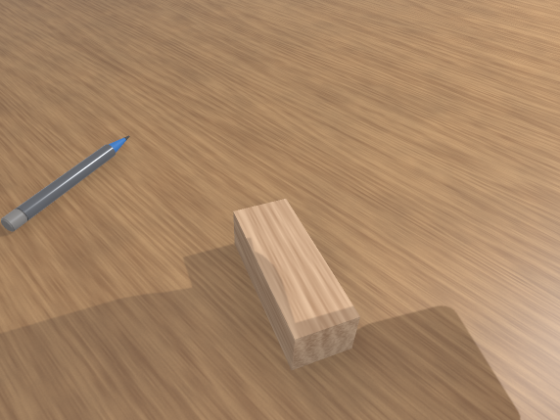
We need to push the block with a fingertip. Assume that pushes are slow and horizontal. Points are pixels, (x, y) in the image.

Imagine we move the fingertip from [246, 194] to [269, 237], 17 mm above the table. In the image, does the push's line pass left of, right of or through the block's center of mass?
Through it

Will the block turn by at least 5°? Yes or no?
No
